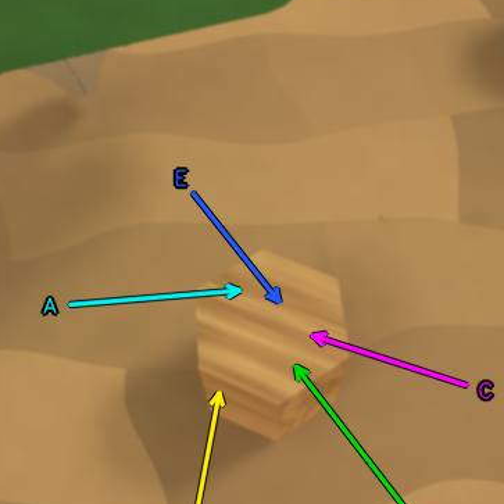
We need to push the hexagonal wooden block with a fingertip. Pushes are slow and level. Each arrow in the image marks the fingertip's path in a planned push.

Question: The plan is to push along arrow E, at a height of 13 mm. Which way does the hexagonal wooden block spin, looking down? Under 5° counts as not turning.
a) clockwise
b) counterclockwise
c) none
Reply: a
